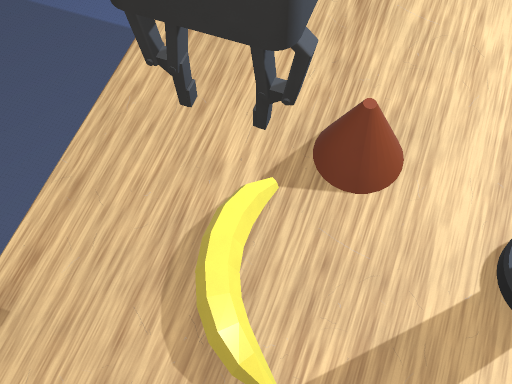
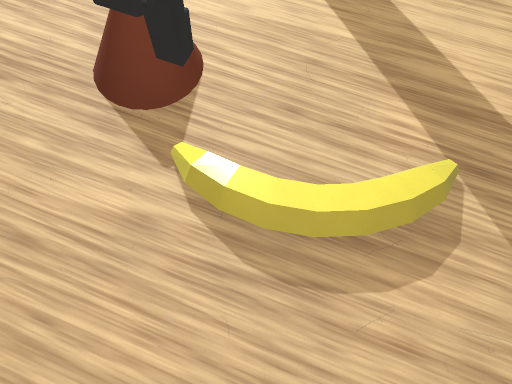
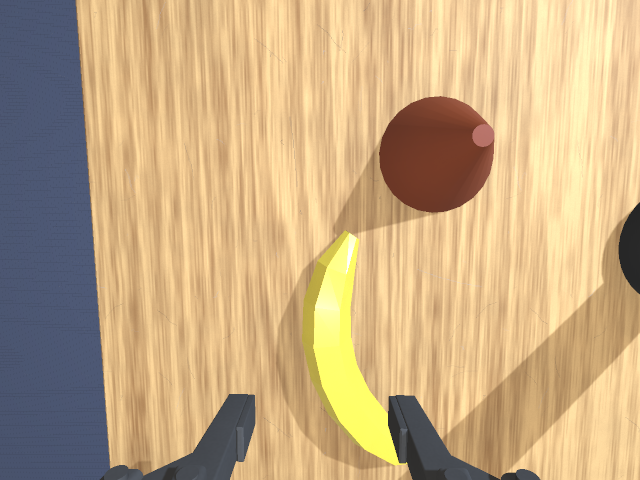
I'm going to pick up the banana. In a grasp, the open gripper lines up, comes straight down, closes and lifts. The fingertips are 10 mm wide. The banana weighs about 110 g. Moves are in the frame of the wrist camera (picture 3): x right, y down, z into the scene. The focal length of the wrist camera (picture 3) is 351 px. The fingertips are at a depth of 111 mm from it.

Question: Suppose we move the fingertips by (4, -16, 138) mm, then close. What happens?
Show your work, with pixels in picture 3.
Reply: Open fingertips: (297, 292) and (356, 293)
Their height above the table: 8 mm
Way in: clear.
The fingers overlap it by 21 mm from their tips.
Width at the pads: 33 mm
Once gripped, the pads press on it head-on.
Weight: about 110 g
Center of mass: (347, 366), 53 mm horizontally from the middle of where it's gripped
The pads can hold that.
Answer: It's held firmly, and lifts cleanly.
